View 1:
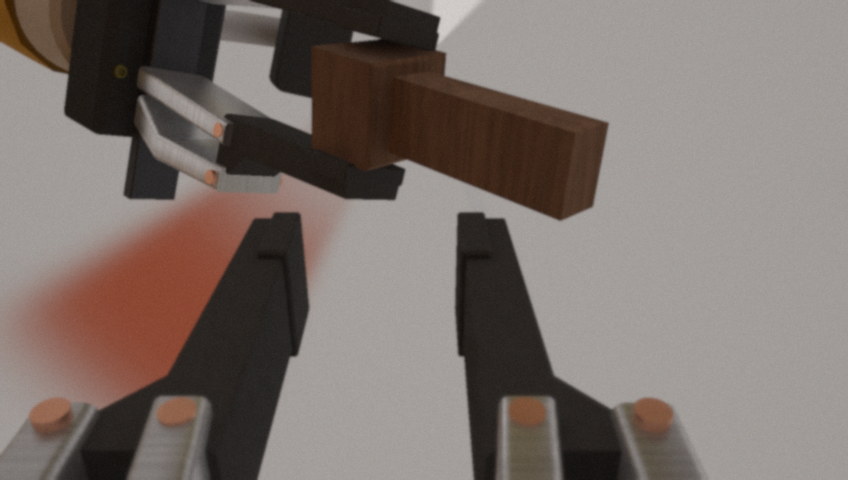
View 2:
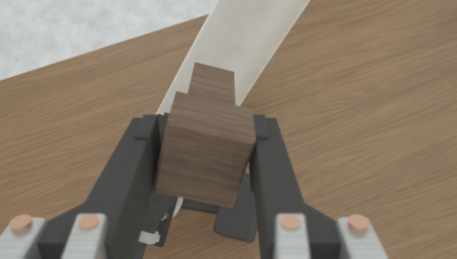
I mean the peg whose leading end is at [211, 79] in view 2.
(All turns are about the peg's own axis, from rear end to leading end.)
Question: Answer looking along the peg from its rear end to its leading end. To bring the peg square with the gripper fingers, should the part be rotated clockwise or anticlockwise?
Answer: anticlockwise

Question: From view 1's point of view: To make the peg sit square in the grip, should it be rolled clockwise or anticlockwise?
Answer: clockwise

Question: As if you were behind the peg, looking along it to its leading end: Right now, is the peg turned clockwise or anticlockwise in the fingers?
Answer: clockwise
